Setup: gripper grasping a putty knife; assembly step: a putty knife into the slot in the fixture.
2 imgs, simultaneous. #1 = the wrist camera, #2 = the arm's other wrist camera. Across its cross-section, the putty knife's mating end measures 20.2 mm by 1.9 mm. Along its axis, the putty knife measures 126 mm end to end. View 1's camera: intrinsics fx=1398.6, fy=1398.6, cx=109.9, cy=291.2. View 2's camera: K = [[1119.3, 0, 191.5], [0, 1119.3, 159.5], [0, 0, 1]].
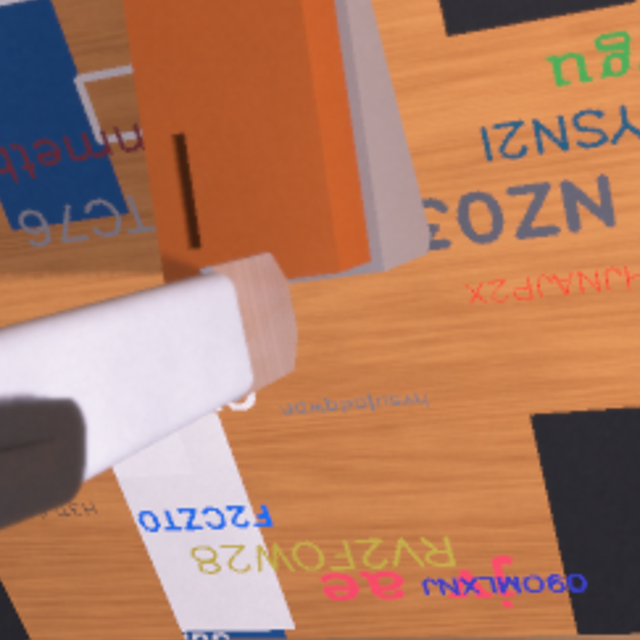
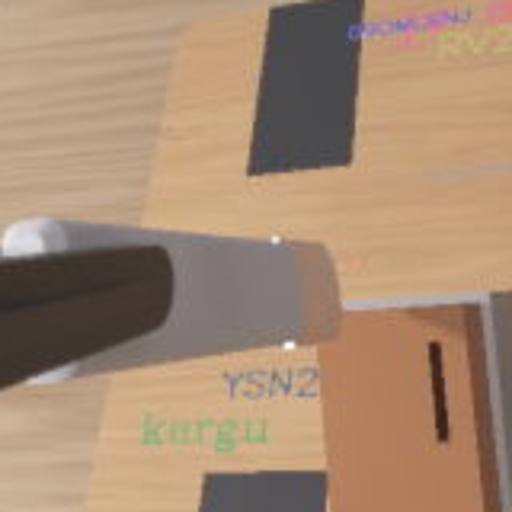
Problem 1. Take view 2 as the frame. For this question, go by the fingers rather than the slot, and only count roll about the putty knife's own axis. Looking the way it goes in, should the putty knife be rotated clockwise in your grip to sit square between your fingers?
Yes

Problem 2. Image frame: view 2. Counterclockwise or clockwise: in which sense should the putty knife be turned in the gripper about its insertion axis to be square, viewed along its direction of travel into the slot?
Clockwise

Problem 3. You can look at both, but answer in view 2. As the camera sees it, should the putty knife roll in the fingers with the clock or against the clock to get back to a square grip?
with the clock

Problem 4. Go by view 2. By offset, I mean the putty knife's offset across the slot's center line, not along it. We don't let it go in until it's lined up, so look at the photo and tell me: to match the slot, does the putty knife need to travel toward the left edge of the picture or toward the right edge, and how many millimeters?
Toward the right edge, 19.9 mm

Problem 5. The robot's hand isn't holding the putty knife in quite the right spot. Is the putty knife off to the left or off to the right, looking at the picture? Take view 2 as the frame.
It's off to the left.

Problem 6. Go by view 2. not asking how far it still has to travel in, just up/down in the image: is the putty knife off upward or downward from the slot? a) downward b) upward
b

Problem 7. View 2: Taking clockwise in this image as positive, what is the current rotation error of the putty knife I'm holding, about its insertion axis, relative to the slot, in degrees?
-4°
